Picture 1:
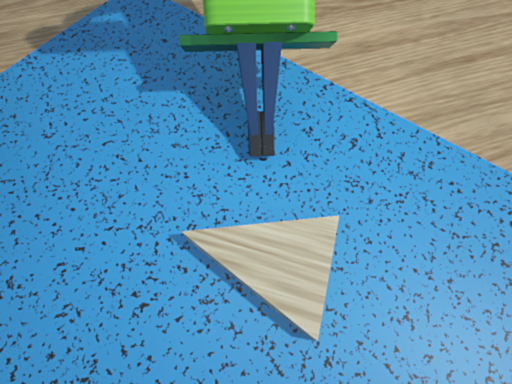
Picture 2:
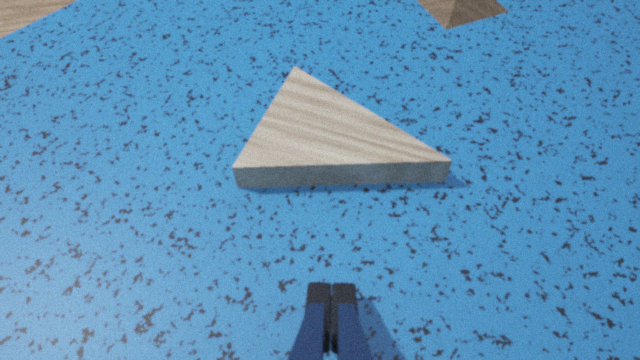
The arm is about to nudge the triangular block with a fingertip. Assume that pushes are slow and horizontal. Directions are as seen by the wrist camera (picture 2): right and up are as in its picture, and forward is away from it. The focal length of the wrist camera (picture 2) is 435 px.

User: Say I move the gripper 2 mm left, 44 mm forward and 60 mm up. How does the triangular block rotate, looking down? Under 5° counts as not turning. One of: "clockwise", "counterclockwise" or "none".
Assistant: none

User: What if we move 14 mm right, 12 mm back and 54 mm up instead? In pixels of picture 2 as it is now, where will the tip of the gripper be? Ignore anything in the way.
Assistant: (375, 133)
